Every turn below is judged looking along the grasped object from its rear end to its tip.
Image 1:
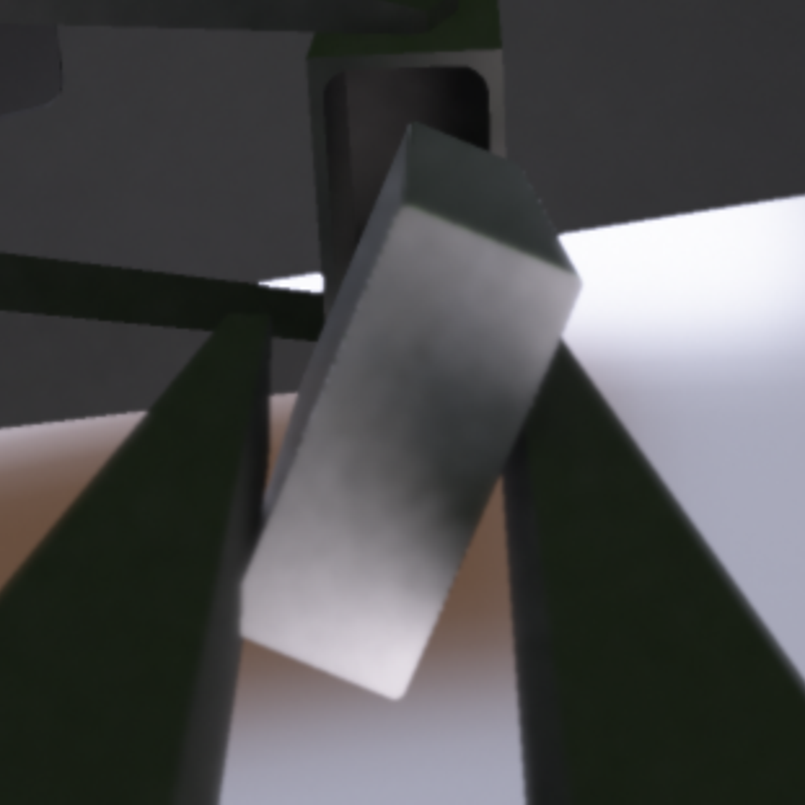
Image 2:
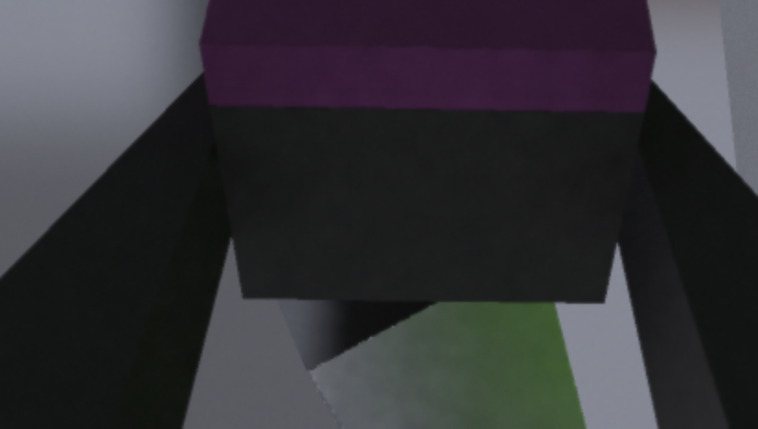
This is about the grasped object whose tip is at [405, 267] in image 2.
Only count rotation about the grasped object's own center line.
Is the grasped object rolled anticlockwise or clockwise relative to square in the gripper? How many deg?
20.5 degrees clockwise
